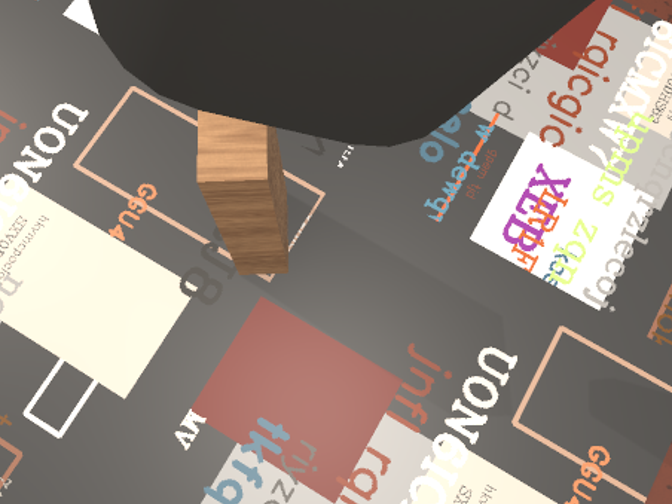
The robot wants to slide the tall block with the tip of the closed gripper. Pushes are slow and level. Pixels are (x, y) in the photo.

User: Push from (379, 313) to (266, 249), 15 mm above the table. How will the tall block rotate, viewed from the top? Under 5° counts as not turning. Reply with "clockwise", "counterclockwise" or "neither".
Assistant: clockwise
